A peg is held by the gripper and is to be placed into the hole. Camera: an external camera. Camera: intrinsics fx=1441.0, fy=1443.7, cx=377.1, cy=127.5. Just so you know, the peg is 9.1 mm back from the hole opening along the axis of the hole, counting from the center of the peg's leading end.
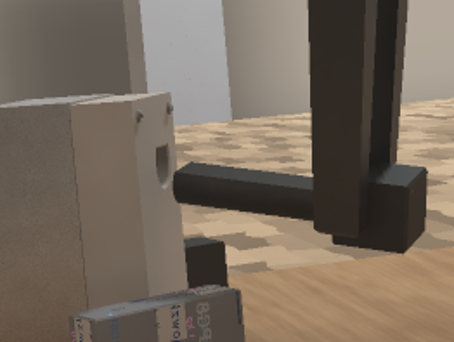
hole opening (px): (163, 161)
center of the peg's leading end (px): (182, 179)
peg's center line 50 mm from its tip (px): (322, 197)
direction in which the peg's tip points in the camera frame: [-0.95, -0.11, 0.29]
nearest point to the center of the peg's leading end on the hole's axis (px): (189, 160)
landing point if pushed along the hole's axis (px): (156, 181)

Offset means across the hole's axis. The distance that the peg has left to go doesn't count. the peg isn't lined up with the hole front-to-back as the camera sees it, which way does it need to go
back, away from the camera

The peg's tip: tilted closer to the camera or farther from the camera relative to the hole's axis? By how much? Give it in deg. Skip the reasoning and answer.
farther, 9.6°

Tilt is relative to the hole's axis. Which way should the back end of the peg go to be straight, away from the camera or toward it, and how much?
Away from the camera, 9.6 degrees.

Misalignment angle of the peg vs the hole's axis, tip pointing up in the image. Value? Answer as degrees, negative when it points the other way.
+10.1

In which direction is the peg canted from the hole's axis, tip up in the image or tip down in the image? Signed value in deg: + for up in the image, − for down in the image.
+10.1
